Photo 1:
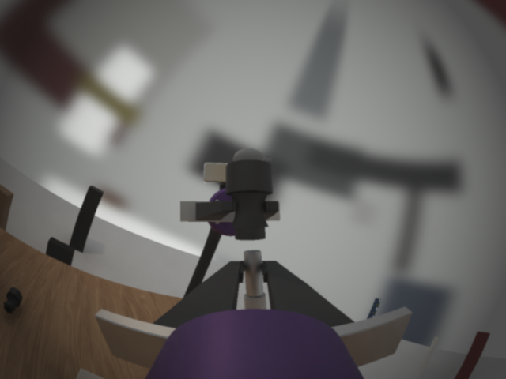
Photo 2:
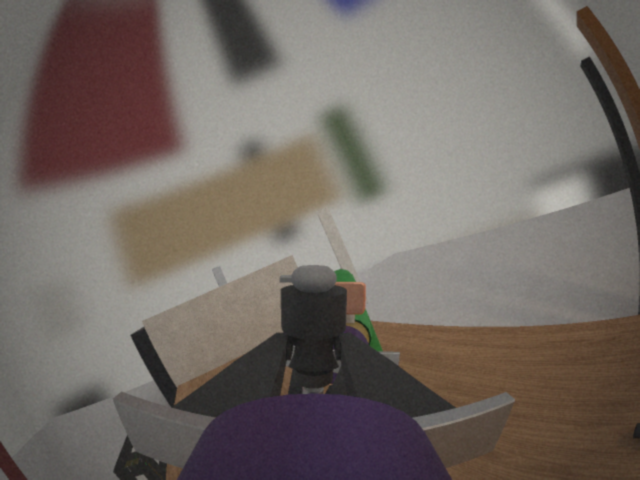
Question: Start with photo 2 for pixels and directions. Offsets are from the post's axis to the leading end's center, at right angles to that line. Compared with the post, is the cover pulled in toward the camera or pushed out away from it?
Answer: Pulled in

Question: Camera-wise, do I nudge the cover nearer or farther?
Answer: farther

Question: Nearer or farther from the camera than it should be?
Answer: nearer

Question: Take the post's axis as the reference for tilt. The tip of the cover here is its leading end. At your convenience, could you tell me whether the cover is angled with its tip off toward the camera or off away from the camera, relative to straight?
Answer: Toward

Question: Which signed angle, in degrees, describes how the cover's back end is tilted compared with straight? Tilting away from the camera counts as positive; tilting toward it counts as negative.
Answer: +2°

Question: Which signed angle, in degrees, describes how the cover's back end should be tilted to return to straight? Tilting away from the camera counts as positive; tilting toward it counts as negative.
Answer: -2°
